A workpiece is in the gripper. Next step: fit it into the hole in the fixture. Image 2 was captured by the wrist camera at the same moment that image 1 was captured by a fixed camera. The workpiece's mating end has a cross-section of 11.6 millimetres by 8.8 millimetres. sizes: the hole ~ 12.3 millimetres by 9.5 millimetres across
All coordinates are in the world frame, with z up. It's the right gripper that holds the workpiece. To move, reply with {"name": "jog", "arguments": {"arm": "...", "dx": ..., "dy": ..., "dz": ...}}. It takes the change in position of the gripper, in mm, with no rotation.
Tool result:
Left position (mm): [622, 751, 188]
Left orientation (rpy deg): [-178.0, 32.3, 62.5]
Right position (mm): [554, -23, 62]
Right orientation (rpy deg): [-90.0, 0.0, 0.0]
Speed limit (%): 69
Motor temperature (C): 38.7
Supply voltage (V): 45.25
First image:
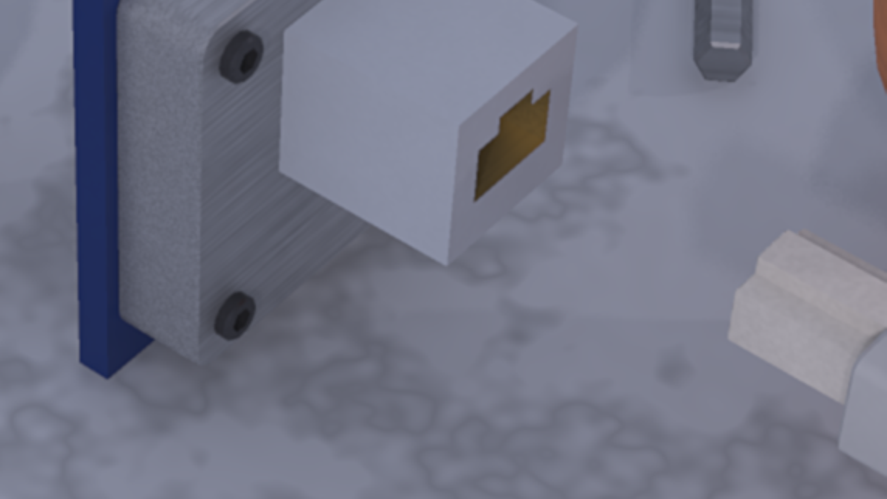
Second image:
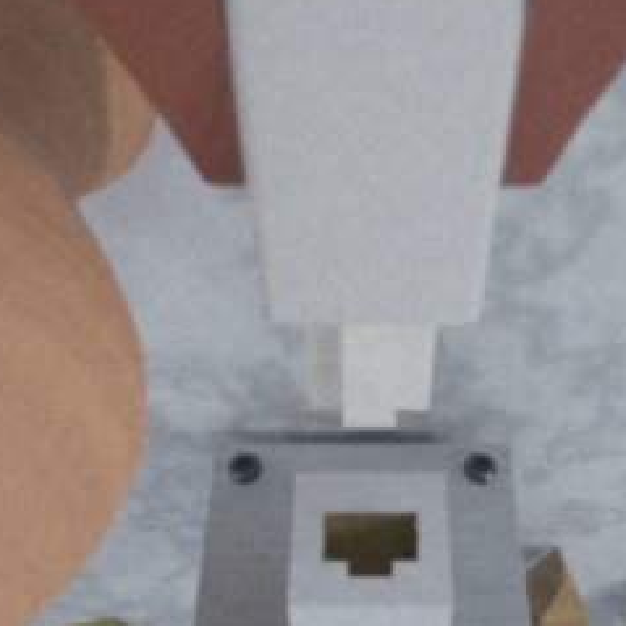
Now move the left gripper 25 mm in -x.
{"name": "jog", "arguments": {"arm": "left", "dx": -25, "dy": 0, "dz": 0}}

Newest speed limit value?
69%
